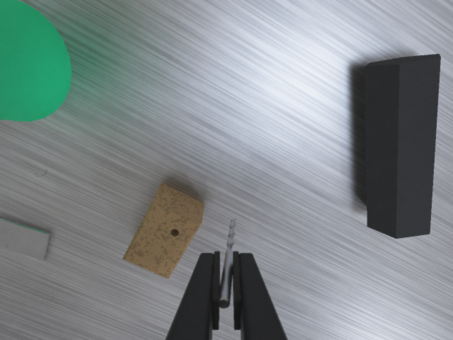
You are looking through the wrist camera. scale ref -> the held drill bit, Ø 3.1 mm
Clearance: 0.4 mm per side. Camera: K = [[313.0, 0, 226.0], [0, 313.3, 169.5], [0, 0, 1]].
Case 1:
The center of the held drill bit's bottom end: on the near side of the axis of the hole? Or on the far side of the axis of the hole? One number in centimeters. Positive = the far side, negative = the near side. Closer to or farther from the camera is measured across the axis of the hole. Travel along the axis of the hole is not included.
-1.4

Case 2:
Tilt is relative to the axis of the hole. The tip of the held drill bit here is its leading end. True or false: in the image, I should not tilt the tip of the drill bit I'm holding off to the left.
False

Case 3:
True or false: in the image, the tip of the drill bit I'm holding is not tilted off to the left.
True

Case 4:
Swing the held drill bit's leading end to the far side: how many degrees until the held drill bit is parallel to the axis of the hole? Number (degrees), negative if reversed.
-7

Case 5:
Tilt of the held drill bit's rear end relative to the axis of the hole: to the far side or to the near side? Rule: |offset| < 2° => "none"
Near side

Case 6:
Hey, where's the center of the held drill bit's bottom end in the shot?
(234, 220)

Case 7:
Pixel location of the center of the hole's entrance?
(174, 232)

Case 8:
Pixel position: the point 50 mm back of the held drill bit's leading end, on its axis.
(225, 289)

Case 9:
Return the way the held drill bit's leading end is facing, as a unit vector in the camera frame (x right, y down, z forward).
[0.07, -0.21, 0.97]

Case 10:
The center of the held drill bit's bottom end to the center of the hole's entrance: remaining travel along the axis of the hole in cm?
0.8 cm

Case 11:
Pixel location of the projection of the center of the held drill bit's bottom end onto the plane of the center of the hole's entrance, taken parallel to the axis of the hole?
(233, 212)

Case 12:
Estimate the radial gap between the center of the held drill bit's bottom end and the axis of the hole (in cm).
2.9 cm
